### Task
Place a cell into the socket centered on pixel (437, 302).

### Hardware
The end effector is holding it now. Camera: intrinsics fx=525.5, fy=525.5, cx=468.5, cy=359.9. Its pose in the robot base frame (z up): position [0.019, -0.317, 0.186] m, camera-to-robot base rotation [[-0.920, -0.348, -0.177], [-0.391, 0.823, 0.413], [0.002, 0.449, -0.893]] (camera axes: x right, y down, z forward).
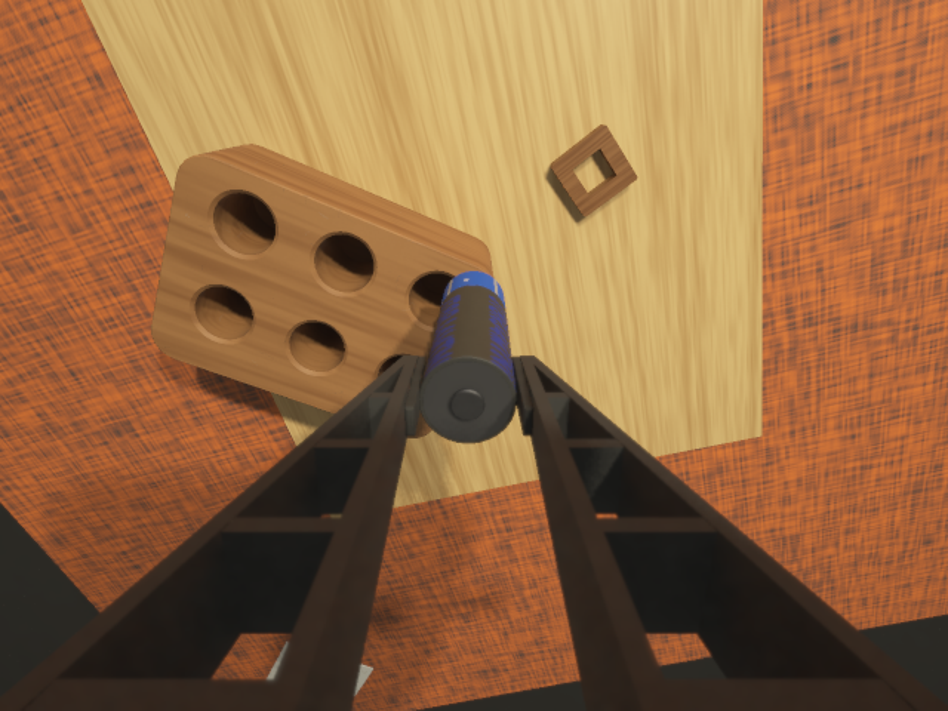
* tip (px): [473, 300]
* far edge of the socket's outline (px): [435, 328]
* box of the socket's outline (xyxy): [408, 274, 466, 328]
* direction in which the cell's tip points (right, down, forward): [0.03, -0.39, 0.92]
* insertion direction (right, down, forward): [0.00, -0.45, 0.89]
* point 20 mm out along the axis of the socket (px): [433, 326]
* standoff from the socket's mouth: 12.0 mm
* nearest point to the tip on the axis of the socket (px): [435, 316]
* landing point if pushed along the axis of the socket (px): [473, 287]
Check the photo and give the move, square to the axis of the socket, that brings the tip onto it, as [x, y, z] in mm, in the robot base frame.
[8.8, 9.1, 0.0]
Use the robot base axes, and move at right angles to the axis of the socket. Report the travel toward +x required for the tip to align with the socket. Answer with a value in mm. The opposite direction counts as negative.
8.8
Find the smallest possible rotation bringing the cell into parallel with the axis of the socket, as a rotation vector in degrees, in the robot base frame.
[-3, -3, 0]
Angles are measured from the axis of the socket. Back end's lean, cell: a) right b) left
b
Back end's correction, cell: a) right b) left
a
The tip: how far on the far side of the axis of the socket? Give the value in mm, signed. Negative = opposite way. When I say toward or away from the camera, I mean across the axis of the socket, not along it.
-5.8
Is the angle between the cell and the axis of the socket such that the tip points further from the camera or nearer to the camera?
further
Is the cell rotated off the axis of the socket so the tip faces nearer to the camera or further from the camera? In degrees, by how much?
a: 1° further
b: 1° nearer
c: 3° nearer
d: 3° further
d
